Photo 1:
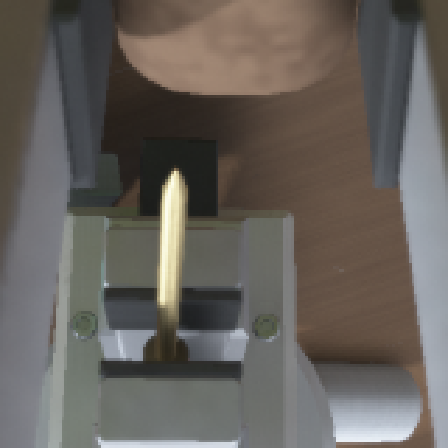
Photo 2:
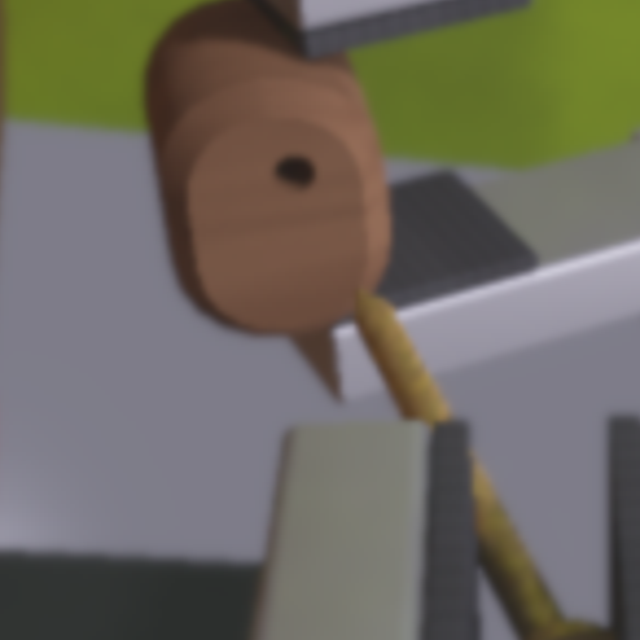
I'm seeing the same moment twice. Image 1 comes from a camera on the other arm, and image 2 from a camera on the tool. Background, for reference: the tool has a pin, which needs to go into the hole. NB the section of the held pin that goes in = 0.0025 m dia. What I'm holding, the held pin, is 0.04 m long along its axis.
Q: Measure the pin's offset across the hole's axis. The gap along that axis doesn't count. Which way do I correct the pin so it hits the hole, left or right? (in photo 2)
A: left
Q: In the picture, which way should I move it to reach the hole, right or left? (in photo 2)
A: left
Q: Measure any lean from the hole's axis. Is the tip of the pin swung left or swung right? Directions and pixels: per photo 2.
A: It's swung left.
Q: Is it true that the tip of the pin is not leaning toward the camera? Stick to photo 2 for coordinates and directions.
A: Yes
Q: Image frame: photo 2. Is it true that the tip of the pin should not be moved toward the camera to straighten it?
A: No
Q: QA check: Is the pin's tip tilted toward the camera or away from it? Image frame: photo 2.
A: The tip is tilted 3° away from the camera.
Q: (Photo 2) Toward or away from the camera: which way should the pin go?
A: Away from the camera
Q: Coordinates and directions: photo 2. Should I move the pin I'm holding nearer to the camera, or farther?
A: I should move it farther.
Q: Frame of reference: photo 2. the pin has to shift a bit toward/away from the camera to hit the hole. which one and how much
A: away, 1.5 mm
